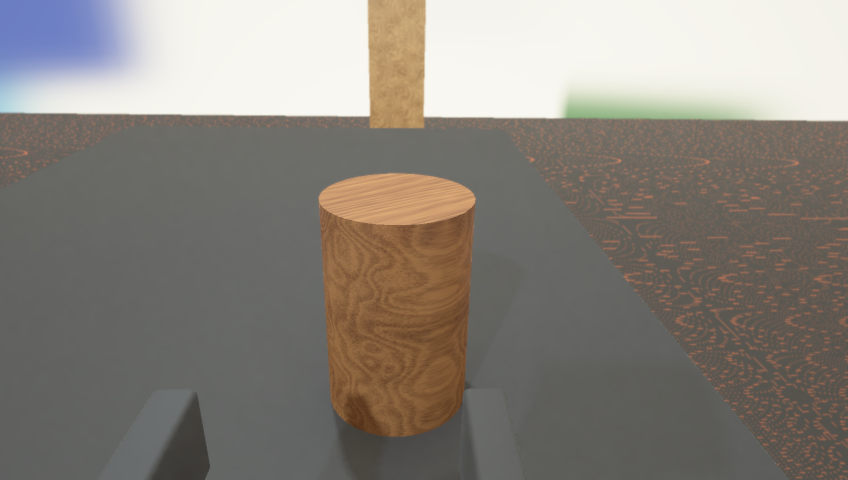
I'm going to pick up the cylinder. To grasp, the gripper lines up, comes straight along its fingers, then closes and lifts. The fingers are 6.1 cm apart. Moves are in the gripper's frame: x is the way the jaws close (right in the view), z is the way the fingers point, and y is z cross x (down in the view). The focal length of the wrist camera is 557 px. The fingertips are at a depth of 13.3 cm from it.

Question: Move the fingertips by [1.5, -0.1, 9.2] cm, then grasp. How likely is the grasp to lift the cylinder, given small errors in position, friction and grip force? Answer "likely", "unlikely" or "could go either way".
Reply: could go either way

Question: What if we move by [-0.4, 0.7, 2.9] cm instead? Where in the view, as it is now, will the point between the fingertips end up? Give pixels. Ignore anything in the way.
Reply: [331, 377]

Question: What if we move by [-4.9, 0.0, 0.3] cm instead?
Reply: [130, 422]

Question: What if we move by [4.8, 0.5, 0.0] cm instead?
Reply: [530, 445]

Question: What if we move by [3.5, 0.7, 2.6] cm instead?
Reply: [467, 384]

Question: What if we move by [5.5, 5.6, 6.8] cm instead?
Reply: [501, 417]

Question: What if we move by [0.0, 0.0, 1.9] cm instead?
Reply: [342, 379]
